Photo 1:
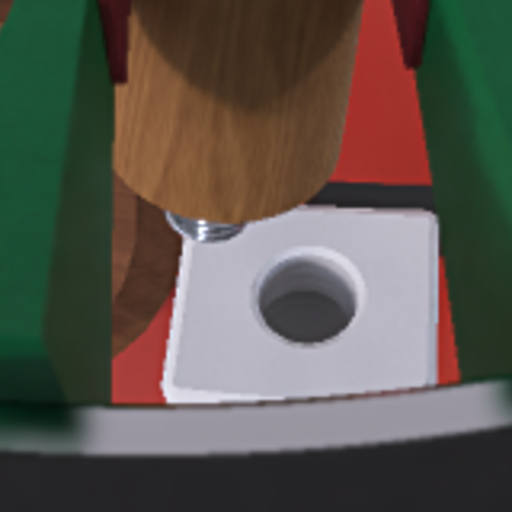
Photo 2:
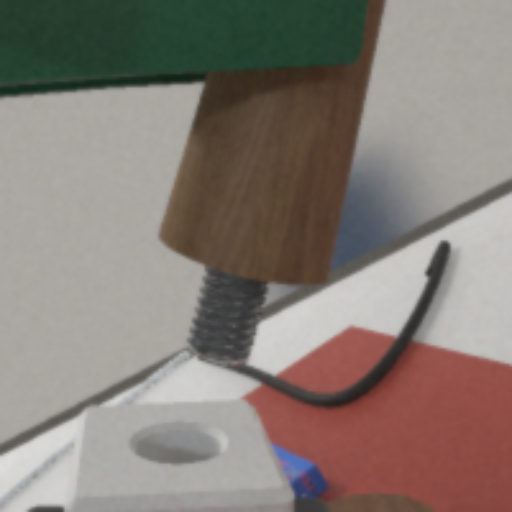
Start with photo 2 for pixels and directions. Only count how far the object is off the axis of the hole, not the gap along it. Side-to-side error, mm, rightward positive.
6 mm

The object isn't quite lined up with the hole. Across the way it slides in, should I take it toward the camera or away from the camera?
toward

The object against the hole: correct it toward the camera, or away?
toward the camera

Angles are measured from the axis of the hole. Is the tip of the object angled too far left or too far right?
Too far left

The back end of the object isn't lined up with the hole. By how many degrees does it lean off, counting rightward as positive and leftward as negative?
+14°

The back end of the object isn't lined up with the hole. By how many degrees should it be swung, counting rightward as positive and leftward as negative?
-14°

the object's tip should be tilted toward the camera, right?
yes

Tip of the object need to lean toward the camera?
Yes

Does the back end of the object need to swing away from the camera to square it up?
Yes
